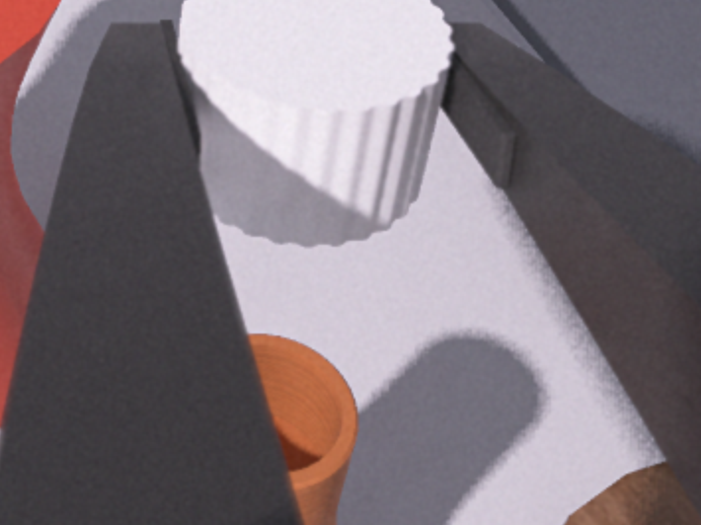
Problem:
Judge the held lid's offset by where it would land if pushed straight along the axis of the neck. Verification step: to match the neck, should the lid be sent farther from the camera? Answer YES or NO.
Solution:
NO

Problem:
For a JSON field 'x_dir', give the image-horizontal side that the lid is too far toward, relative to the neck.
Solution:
left

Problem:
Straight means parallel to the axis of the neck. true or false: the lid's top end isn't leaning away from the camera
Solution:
false
